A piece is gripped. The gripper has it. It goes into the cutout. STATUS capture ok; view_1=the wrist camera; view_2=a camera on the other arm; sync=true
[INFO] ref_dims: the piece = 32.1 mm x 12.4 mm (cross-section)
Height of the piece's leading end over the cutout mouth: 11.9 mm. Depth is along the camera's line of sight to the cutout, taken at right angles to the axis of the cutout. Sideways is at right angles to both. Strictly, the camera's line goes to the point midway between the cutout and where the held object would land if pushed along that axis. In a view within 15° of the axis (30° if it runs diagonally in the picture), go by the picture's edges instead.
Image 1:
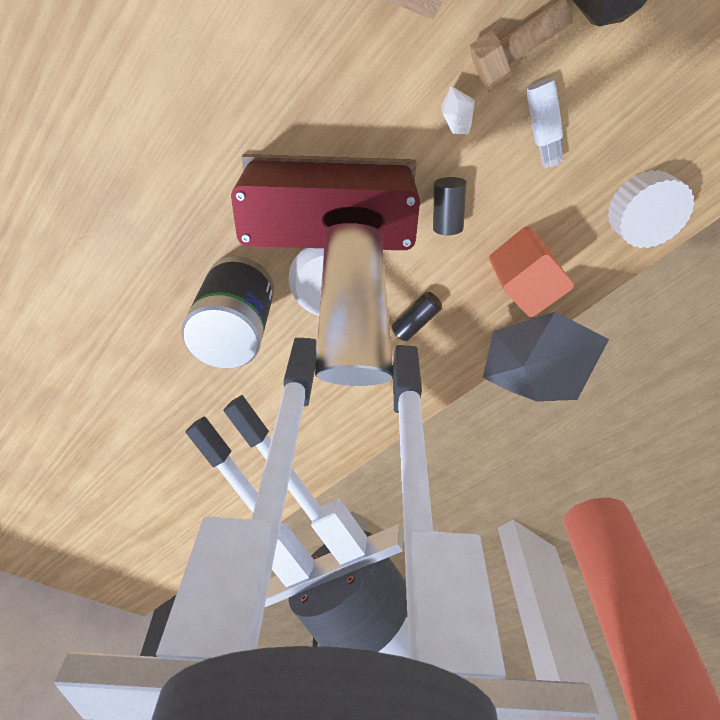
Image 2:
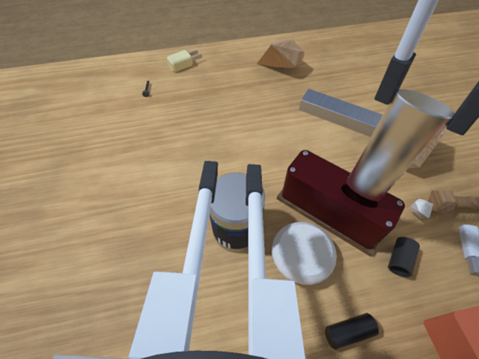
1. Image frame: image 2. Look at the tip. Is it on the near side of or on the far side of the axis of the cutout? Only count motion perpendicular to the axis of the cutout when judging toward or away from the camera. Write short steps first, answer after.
Image 2: tip at [363, 190], cutout at [359, 195]
Image 1: tip at [353, 232], cutout at [353, 221]
Let g be the gap along the axis, d the offset away from image 2's camera, and s the offset to the right in image 2
s ≈ 0.1 mm
In image 2 it looks 5.6 mm out along the axis: 0.6 g + 0.8 d = 5.6
In image 1 it looks 6.2 mm out along the axis: 0.38 g - 0.92 d + 0.05 s = 6.2
Solving: g = 11.8 mm, d = -1.9 mm
=> Near side
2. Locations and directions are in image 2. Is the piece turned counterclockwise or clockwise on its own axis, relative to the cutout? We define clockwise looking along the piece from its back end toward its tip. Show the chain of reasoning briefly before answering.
Across its tip, its midline runs from [347, 181] to [379, 199]
Matched to the cutout, that would run from [347, 181] to [379, 198]
So it's rolled about 2° clockwise
=> Clockwise
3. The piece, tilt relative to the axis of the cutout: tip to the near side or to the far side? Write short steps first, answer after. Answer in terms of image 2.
If it were straight, the piece would be seen about 38° from end-on
It's seen about 31° from end-on
Its back end leans 38 - 31 = 7° to the near side, so its tip points to the far side
=> Far side
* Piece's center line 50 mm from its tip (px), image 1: [353, 285]
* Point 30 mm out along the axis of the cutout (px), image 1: [353, 243]
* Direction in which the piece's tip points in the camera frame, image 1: [-0.02, -0.72, 0.69]
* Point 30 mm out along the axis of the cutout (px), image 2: [371, 177]
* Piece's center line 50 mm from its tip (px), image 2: [383, 160]
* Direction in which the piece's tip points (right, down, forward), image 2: [0.07, 0.46, 0.88]
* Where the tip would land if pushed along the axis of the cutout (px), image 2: [358, 196]
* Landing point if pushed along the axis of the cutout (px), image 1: [353, 224]
